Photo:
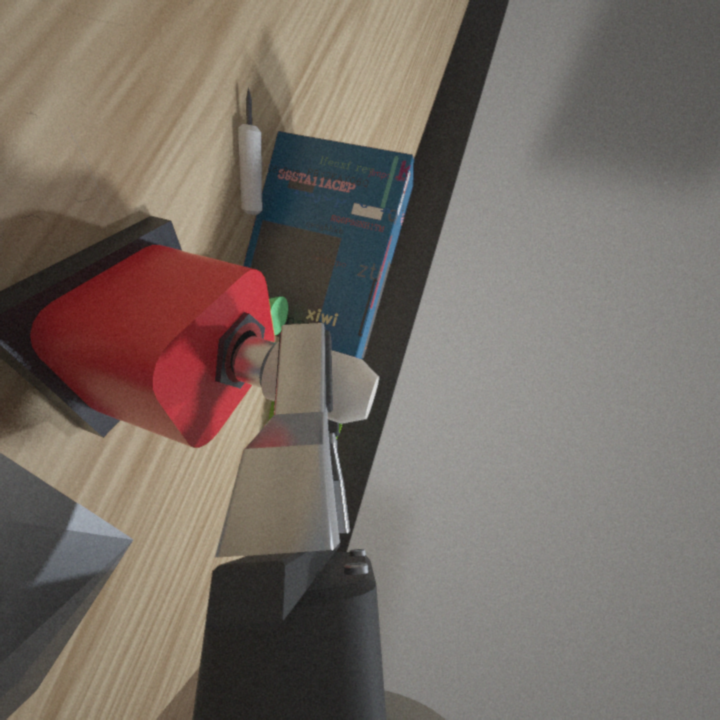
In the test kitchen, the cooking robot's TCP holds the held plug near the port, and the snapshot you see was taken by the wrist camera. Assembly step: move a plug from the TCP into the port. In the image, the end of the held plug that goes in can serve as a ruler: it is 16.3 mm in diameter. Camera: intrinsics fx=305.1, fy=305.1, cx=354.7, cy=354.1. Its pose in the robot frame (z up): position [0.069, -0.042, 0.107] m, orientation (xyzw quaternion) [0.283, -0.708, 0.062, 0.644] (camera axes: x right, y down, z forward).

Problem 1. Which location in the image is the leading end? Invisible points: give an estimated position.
(242, 356)
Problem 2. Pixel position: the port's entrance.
(244, 352)
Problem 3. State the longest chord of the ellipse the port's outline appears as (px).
47 px
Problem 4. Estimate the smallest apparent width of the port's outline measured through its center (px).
24 px
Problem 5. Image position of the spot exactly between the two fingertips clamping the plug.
(312, 358)
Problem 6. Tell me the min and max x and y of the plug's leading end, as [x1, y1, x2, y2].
[232, 341, 251, 372]
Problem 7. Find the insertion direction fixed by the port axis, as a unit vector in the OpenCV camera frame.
[-0.95, -0.28, 0.16]
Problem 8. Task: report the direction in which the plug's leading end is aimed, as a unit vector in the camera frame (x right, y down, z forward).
[-0.95, -0.28, 0.16]
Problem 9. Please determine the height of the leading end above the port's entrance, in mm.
1.7 mm
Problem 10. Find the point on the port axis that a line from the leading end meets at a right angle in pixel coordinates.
(249, 354)
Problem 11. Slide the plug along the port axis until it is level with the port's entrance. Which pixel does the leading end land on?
(238, 355)
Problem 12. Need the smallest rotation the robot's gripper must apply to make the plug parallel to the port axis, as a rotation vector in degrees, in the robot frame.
[0, 0, 0]
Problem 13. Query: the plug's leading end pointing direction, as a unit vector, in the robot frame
[0.00, 0.00, -1.00]
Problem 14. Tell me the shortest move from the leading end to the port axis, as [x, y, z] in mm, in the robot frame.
[-3.0, -2.9, 0.0]
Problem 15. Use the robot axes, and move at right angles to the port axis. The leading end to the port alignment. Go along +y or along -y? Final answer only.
-y
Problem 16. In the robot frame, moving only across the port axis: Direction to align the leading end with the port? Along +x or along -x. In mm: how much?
-x, 3.0 mm
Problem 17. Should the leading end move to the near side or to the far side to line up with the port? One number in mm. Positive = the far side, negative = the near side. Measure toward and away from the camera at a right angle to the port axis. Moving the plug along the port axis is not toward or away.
3.9
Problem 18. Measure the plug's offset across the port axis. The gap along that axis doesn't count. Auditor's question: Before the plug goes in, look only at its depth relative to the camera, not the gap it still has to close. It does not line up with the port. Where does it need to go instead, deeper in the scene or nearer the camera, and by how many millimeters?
Deeper in the scene, 3.9 mm
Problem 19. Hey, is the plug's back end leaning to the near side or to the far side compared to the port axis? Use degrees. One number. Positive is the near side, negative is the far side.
0
